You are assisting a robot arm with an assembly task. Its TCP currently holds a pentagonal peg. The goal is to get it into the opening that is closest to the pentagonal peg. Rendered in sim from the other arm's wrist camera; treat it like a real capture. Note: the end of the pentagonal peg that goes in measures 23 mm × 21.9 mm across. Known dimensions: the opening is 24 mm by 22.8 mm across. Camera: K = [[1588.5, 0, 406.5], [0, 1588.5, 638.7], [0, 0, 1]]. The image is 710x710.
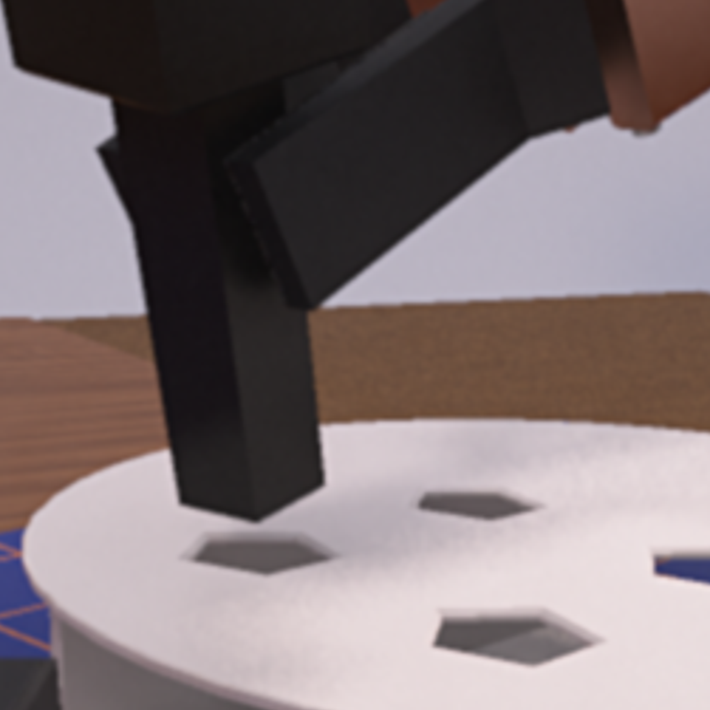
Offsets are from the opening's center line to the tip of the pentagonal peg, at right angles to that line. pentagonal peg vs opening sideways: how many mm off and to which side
1.2 mm, left
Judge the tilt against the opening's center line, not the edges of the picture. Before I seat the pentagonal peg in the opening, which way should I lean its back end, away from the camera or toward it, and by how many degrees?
Away from the camera, by 16 degrees.
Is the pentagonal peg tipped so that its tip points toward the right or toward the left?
Its tip points toward the right.
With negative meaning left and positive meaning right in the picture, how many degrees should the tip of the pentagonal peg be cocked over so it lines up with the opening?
-7°
